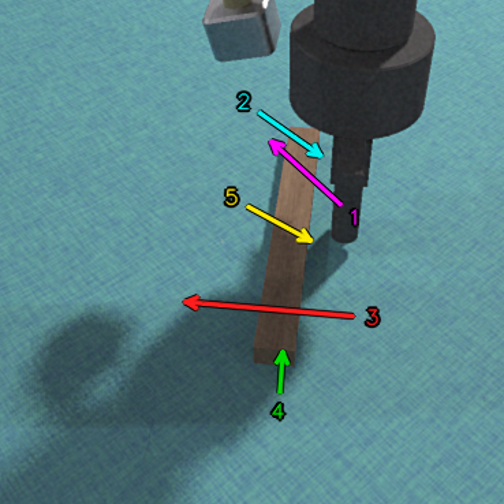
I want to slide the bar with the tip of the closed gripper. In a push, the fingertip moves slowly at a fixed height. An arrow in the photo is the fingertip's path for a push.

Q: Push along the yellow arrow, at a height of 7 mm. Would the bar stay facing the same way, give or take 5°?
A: Yes.
